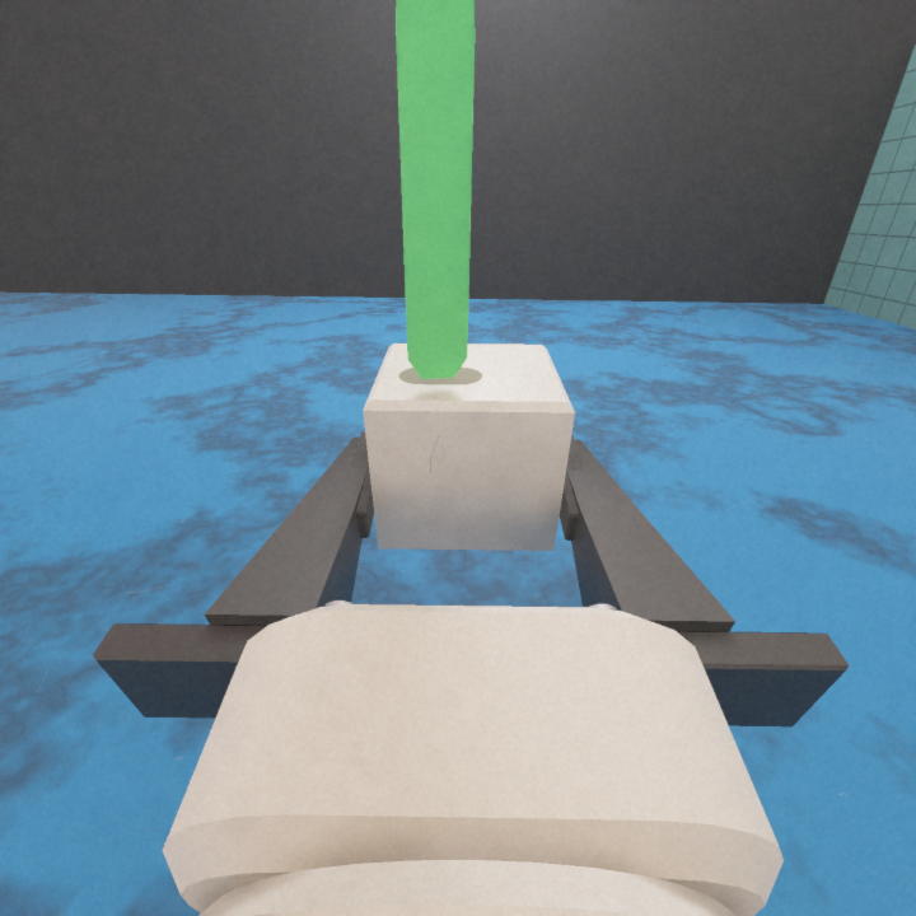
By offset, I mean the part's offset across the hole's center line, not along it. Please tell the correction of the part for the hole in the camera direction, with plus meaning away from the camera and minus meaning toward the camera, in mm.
+6.8 mm
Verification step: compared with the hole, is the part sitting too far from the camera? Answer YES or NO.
NO
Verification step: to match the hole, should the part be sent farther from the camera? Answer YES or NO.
YES
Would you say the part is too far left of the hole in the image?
Yes
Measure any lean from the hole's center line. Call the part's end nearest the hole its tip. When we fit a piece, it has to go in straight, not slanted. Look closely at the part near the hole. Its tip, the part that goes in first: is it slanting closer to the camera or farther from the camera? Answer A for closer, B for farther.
A
